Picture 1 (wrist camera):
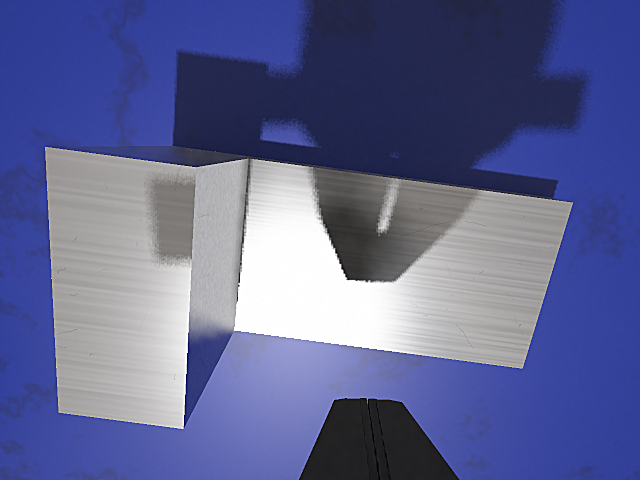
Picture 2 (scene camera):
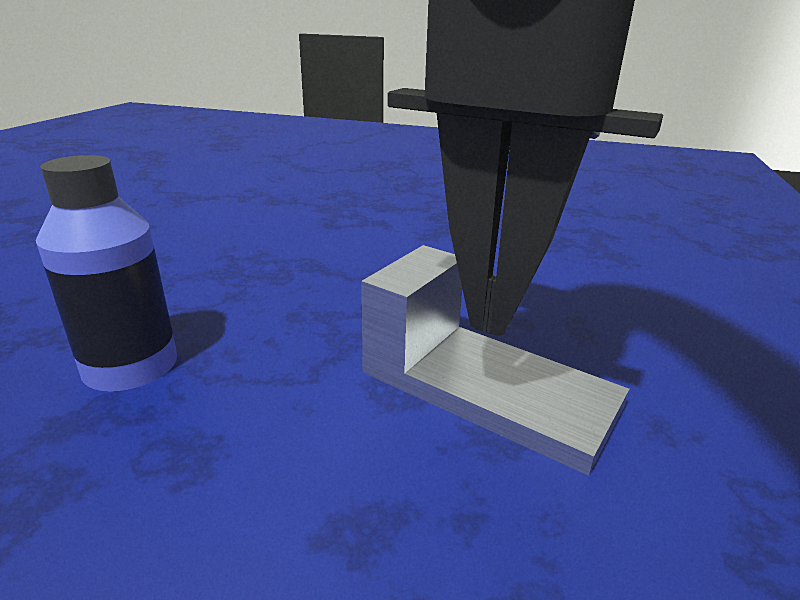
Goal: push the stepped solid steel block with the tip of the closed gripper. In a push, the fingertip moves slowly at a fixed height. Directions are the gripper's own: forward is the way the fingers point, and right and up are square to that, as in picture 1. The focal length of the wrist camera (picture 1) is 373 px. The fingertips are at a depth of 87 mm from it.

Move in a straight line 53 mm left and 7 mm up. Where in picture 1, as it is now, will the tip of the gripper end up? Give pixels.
(138, 370)

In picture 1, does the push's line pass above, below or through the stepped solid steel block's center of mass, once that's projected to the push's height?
Below it

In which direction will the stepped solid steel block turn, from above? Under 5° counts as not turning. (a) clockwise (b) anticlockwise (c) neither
a

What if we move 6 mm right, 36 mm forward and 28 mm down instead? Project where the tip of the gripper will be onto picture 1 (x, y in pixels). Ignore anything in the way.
(369, 407)

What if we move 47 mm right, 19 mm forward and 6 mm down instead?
(527, 382)

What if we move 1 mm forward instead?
(366, 402)

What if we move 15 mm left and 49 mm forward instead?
(313, 312)

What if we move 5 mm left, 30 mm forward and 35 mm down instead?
(338, 434)

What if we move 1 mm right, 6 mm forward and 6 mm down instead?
(367, 409)

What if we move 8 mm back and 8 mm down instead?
(368, 462)

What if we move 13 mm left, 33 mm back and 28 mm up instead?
(301, 392)
